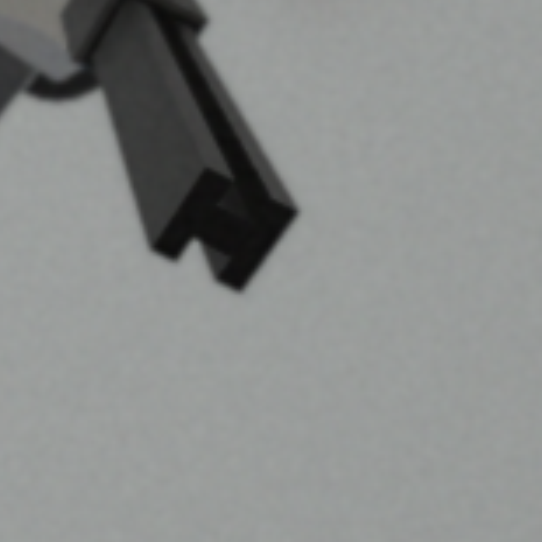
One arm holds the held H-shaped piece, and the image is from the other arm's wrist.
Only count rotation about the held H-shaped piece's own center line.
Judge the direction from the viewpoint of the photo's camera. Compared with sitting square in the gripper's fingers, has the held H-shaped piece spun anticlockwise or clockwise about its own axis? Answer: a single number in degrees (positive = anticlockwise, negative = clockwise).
+8
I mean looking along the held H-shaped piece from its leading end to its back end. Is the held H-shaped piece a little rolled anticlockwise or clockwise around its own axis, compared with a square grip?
anticlockwise
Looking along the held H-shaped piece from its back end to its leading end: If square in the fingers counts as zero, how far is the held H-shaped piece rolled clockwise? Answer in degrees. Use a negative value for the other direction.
+8
